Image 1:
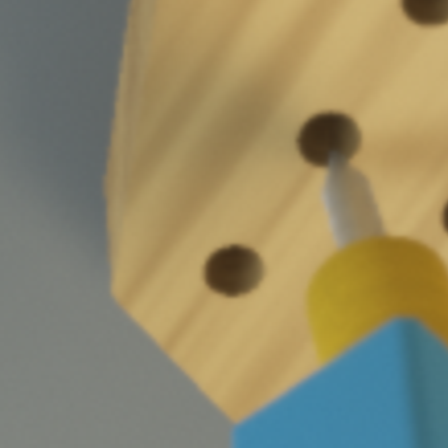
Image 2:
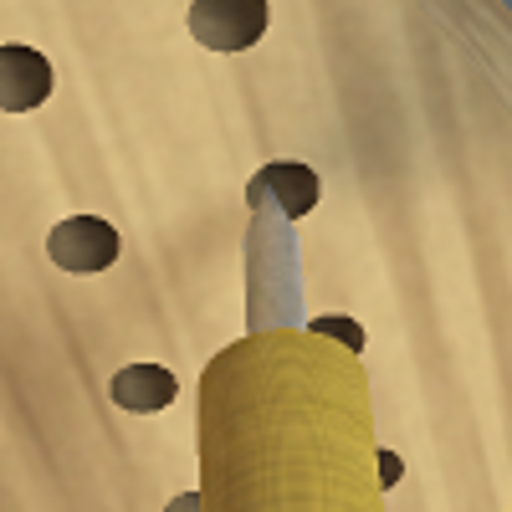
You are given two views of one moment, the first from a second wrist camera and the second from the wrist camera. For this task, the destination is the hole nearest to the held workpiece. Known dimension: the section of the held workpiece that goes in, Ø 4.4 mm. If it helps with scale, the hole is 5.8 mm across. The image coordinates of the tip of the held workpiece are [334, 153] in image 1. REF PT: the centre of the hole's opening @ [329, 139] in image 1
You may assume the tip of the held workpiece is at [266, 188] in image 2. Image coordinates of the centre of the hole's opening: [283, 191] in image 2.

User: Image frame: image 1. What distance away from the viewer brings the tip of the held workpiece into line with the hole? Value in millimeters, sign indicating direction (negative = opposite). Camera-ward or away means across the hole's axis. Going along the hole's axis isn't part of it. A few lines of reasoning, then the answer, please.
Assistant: Image 1: tip at [334, 153], hole at [329, 139]
Image 2: tip at [266, 188], hole at [283, 191]
Let g be the gap along the axis, d the offset away from image 1's camera, and s the offset to the right in image 1
s ≈ 0.2 mm
In image 1 it looks 1.3 mm out along the axis: 0.51 g + 0.86 d = 1.3
In image 2 it looks -0.4 mm out along the axis: 0.62 g - 0.46 d + 0.64 s = -0.4
Solving: g = 0.2 mm, d = 1.4 mm
Final answer: -1.4
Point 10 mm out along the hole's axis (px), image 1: [344, 197]
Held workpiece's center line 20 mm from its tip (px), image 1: [373, 279]
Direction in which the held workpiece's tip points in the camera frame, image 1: [-0.15, -0.63, 0.76]
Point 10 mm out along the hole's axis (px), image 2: [295, 276]
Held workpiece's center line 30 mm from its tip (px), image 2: [288, 470]
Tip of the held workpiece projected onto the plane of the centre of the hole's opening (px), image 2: [266, 187]
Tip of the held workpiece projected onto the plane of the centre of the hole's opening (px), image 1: [334, 152]
